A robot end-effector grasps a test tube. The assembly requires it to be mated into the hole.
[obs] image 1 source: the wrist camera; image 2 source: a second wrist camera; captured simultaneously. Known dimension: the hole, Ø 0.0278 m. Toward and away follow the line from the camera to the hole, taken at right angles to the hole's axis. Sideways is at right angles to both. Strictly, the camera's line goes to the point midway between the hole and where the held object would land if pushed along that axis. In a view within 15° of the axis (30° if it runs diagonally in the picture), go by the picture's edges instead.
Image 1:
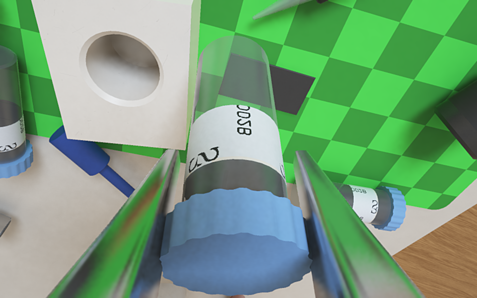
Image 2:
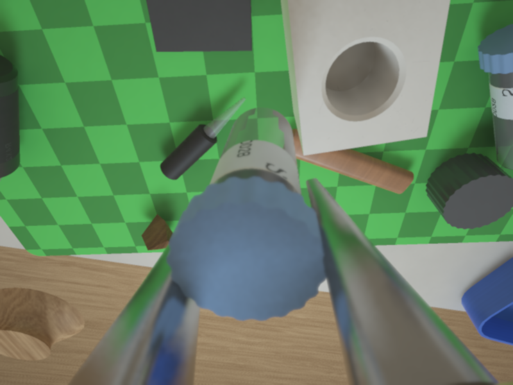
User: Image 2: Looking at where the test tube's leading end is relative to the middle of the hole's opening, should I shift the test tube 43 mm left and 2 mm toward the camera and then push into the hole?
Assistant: No. That move goes the wrong way. Tilt the test tube's back end 7 deg away from the camera, pivoting on its tip. Shift the test tube 43 mm right and 2 mm toward the camera. Then push it straight in.
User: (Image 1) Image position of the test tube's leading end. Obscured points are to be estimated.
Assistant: (233, 66)
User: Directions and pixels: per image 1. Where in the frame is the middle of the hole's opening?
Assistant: (122, 72)
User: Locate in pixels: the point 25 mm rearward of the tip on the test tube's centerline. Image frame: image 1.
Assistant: (234, 114)
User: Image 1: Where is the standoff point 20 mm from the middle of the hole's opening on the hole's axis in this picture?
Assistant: (106, 100)
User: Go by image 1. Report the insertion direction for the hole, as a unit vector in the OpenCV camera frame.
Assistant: [-0.01, -0.65, 0.76]
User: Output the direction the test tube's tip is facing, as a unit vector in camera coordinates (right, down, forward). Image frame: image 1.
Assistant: [-0.02, -0.74, 0.67]
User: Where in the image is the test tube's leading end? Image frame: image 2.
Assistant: (261, 137)
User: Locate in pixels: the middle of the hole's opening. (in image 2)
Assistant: (363, 82)
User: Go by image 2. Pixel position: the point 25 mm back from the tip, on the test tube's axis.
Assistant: (258, 164)
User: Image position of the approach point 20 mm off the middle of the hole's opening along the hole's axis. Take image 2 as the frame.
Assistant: (379, 101)
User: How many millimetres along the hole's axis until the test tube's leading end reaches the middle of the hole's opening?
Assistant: 8 mm
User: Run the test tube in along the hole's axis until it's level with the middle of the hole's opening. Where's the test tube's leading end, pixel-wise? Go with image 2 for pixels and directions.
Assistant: (261, 128)
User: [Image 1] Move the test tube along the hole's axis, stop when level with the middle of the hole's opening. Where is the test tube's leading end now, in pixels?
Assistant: (233, 56)
